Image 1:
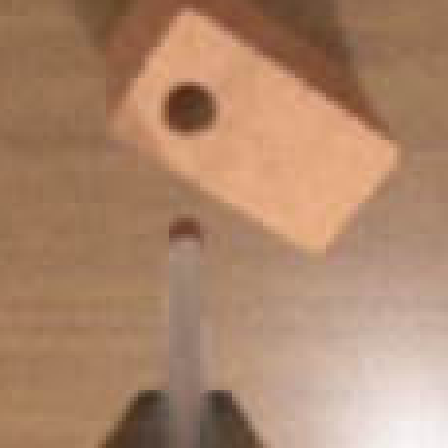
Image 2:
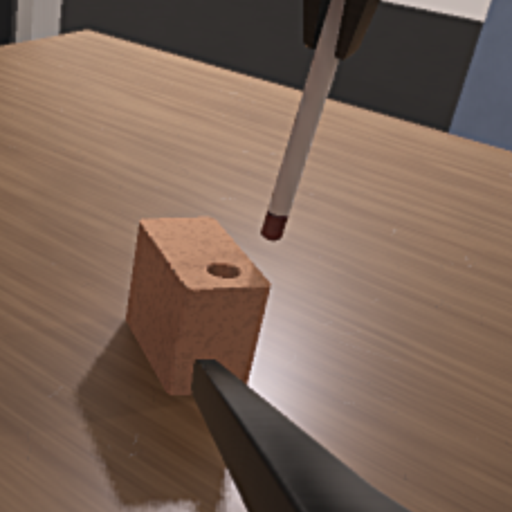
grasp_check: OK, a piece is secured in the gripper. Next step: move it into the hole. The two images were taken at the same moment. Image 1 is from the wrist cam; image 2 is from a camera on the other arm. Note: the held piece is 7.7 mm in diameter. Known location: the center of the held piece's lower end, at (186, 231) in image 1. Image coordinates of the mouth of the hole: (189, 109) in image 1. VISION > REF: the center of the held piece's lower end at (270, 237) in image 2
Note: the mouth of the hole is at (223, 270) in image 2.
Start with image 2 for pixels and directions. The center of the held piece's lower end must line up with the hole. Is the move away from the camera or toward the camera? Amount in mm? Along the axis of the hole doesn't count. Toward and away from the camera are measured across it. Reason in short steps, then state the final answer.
Image 2: leading end at (270, 237), hole at (223, 270)
Image 1: leading end at (186, 231), hole at (189, 109)
Let g be the gap along the axis, d the offset away from image 2's camera, and s the offset to the right in image 2
s ≈ 13.4 mm
In image 2 it looks 14.3 mm out along the axis: 0.91 g + 0.42 d - 0.01 s = 14.3
In image 1 it looks 24.8 mm out along the axis: 0.38 g + 0.89 d + 0.24 s = 24.8
Solving: g = 5.8 mm, d = 21.8 mm
=> Toward, 21.8 mm

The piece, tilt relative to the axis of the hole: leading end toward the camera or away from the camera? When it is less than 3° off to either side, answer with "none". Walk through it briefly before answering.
If it were straight, the piece would be seen about 67° from end-on
It's seen about 63° from end-on
Its back end leans 67 - 63 = 4° toward the camera, so its leading end points away from the camera
=> Away

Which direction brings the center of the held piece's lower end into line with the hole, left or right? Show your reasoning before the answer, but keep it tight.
Leading end at (270, 237), hole at (223, 270)
Gap along the axis ≈ 5.7 mm
Pushed straight in, it lands at (267, 251)
Its miss has a component of 38.7 px right
Scale that way ≈ 2.89 px/mm
Offset = 38.7 / 2.89 = 13.4 mm
=> Left

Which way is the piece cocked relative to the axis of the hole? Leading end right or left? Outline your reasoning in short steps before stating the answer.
Leading end at (270, 237)
50 mm back along its center line: (312, 103)
If it were straight, that would be at (302, 97)
The difference has a component of 10.5 px right
At about 3.17 px/mm, that's 10.5 / 3.17 = 3.3 mm
Its back end leans asin(3.3 / 50) = 4° that way, so its leading end points left
=> Left

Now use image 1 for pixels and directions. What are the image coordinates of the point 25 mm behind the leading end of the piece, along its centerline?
(185, 285)

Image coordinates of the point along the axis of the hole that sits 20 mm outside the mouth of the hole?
(199, 148)

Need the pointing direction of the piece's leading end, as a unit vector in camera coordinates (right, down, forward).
[0.00, -0.60, 0.80]

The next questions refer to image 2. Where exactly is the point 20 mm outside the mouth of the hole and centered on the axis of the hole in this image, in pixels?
(234, 216)

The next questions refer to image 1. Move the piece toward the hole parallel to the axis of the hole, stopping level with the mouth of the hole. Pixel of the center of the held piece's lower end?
(183, 219)
